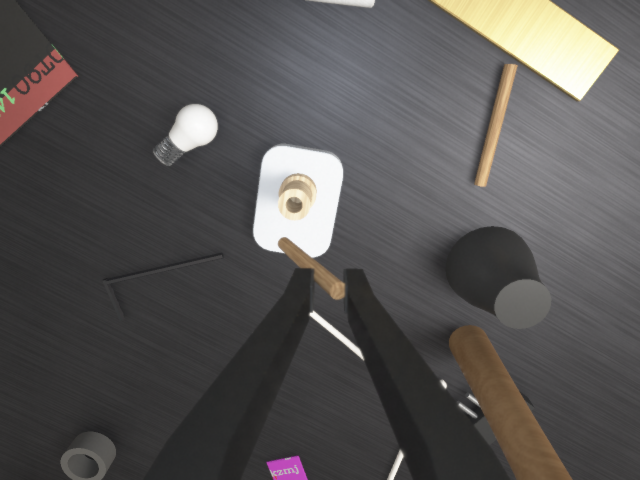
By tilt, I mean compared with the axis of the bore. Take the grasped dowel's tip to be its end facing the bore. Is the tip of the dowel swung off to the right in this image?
No.

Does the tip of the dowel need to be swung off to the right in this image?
Yes.

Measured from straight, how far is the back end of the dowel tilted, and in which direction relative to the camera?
10.9°, toward the camera

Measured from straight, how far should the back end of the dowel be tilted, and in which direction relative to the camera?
10.9°, away from the camera

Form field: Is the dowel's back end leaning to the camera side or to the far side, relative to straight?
The back end leans 10.9° to the camera side.

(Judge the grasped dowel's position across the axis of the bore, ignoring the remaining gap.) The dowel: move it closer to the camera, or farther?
Closer

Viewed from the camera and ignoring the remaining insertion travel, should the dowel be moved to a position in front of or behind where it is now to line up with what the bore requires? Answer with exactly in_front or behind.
in_front
